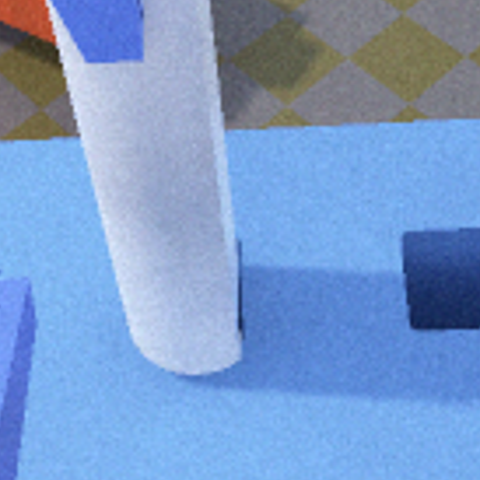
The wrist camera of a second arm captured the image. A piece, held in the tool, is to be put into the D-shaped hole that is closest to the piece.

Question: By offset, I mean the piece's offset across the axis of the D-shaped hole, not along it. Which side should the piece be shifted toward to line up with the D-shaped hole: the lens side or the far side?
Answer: the far side
